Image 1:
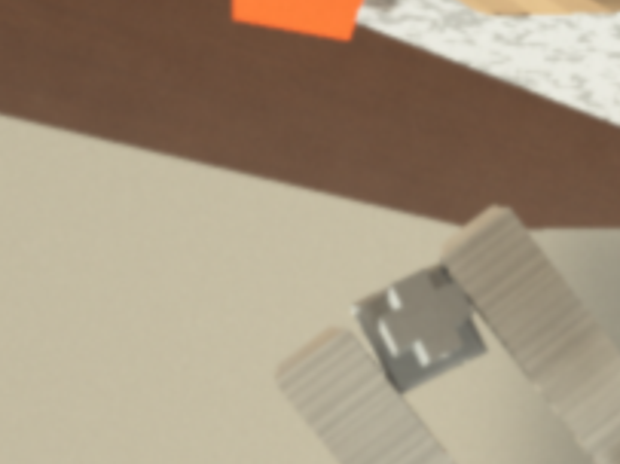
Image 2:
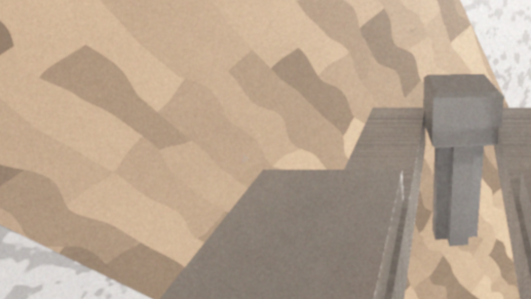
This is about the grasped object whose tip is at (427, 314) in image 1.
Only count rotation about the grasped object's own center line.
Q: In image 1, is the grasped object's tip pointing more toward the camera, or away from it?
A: toward
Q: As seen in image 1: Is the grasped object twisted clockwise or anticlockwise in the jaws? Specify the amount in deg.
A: clockwise, 11.1 degrees
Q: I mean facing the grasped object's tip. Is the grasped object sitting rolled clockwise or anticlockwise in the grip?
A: clockwise
